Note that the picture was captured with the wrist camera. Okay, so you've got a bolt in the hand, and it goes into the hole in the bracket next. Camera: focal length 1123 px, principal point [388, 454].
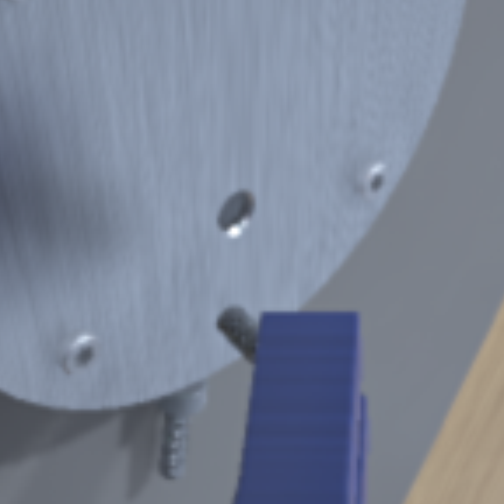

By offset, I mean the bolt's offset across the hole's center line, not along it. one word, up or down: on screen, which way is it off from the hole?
down

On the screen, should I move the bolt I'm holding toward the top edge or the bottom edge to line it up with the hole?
top

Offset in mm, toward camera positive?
4 mm

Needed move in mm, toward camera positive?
-4 mm

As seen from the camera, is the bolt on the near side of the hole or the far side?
near
